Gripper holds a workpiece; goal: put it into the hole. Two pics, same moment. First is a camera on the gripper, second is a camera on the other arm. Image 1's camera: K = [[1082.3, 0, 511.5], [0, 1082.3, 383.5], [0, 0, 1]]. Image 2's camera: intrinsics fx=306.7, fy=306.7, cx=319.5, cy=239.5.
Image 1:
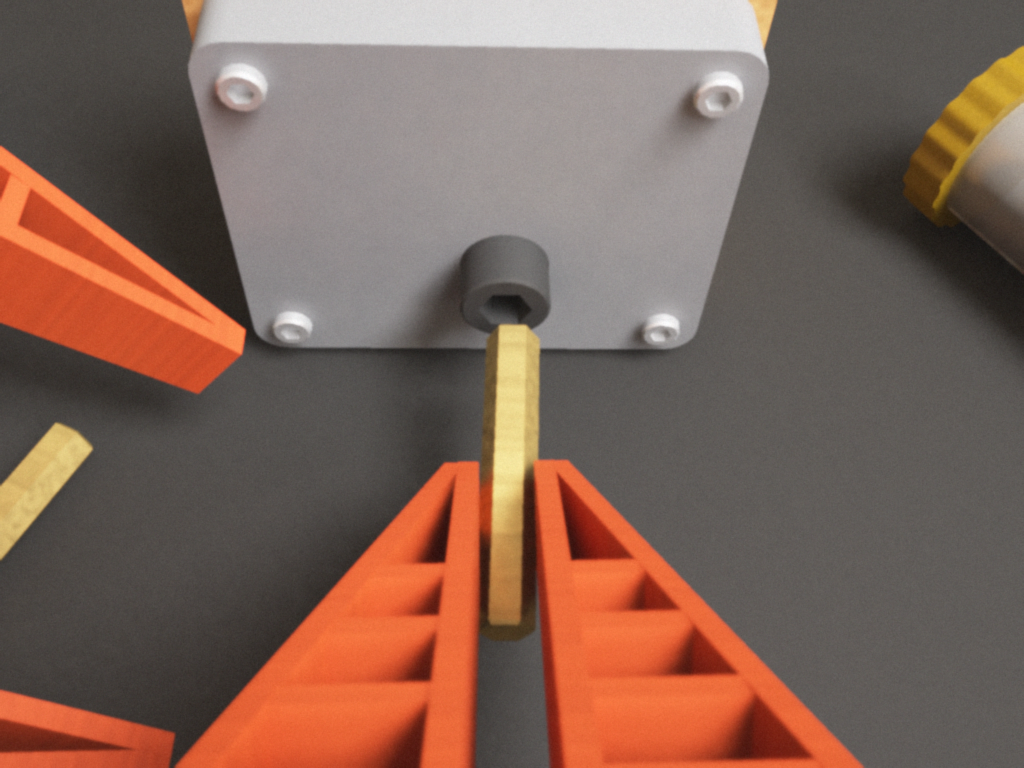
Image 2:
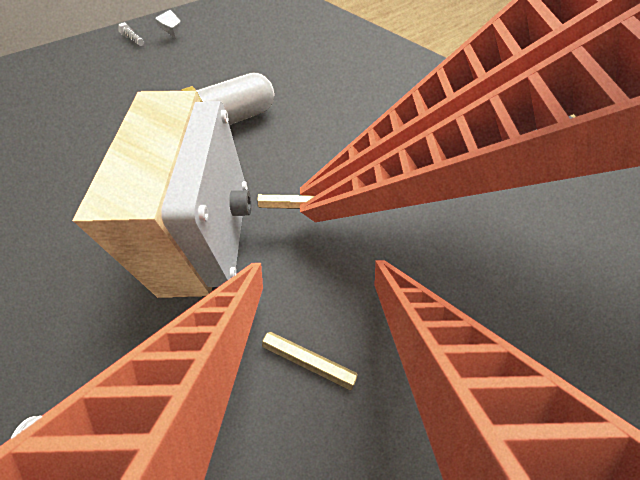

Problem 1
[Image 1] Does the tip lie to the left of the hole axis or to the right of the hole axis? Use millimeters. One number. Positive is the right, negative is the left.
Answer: 0.9

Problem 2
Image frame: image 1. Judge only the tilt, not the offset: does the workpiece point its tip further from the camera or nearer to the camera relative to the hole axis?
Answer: nearer

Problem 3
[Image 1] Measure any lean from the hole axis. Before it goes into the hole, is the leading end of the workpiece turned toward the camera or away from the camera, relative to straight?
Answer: toward

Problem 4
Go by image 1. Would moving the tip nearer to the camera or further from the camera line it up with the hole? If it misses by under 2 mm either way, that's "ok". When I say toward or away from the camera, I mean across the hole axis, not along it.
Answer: ok
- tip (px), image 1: [513, 336]
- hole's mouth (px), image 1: [505, 309]
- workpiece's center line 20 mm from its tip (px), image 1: [509, 476]
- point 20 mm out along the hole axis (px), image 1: [508, 443]
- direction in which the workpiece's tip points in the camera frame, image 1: [0.02, -0.84, 0.55]
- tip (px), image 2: [258, 201]
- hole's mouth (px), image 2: [249, 202]
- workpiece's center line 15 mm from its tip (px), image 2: [290, 202]
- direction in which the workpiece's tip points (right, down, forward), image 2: [-1.00, -0.02, -0.03]
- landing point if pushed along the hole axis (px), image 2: [249, 201]
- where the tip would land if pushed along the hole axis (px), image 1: [512, 310]
